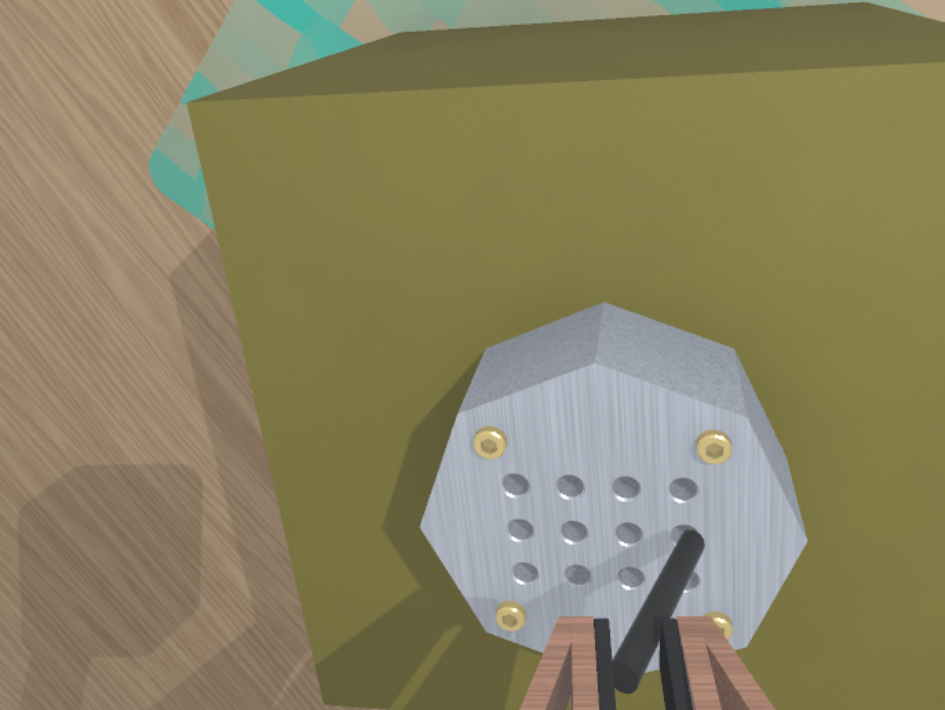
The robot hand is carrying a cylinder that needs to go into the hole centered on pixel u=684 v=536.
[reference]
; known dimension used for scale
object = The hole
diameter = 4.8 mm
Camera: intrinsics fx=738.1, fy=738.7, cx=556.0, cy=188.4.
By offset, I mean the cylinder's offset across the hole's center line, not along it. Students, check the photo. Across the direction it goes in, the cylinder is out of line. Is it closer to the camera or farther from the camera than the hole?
Closer
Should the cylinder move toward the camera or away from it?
away
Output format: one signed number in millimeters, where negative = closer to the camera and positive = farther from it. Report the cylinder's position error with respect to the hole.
-5.0
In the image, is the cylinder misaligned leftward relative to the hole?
No
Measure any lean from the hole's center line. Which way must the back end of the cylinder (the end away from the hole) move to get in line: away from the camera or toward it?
Away from the camera
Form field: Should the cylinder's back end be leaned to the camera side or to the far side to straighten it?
The back end should be leaned 13° to the far side.
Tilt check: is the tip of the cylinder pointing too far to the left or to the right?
right
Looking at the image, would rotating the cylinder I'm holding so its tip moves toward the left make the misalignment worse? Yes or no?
No
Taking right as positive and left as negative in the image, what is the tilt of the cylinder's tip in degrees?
17°
